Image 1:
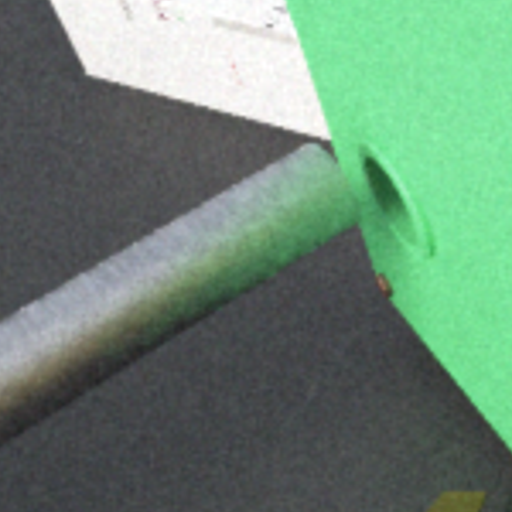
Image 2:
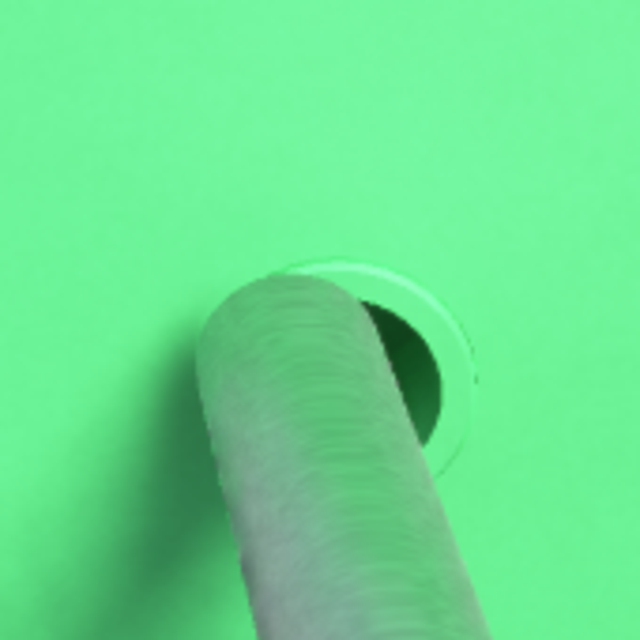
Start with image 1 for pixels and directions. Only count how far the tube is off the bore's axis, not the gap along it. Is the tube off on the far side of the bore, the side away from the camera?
No
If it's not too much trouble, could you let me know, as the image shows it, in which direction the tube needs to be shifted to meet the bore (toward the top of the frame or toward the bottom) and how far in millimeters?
Toward the bottom of the frame, 5.3 mm
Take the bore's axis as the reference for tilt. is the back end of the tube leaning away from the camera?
no
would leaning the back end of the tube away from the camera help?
yes
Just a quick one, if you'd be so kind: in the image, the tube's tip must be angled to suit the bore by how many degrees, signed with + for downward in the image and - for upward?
+5°
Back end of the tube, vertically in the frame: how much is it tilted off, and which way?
5°, down
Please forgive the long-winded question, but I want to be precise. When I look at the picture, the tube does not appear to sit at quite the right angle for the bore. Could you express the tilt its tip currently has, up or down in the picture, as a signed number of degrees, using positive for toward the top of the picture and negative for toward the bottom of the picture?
+5°
